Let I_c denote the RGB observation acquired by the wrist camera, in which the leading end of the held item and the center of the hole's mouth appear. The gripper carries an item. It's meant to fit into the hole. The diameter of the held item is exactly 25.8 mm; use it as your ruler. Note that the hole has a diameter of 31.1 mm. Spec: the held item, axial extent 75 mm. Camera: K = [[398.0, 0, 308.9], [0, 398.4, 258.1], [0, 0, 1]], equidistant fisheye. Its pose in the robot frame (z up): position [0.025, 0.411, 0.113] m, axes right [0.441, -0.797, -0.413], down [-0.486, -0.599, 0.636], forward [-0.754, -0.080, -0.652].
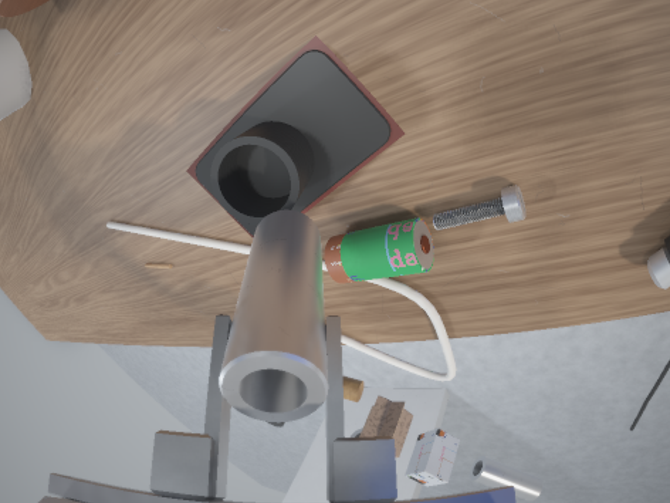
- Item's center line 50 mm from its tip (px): (279, 324)
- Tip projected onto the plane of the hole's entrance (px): (294, 228)

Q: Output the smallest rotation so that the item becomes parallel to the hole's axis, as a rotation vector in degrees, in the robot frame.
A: [-10, -7, 2]
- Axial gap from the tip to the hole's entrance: 11 mm
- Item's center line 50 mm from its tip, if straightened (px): (243, 322)

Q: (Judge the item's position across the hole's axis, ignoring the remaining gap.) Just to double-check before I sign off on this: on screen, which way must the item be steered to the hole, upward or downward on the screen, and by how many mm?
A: Upward, 19 mm

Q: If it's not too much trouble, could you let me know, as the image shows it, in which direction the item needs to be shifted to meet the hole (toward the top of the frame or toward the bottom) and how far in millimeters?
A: Toward the top of the frame, 19 mm
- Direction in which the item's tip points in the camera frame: [0.00, -0.51, 0.86]
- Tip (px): (287, 240)

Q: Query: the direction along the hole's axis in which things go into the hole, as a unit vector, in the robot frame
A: [-0.30, 0.07, -0.95]
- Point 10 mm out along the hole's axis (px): (244, 191)

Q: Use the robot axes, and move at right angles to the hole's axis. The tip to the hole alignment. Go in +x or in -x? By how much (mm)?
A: +x, 7 mm
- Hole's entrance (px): (253, 182)

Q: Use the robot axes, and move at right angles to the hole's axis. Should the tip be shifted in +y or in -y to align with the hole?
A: +y

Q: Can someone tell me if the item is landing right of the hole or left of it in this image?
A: It's landing right of it.

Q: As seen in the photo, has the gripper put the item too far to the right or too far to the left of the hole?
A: It has put it too far to the right.

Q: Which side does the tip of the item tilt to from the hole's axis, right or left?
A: Left

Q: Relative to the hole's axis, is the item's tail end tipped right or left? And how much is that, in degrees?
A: Right, 12 degrees
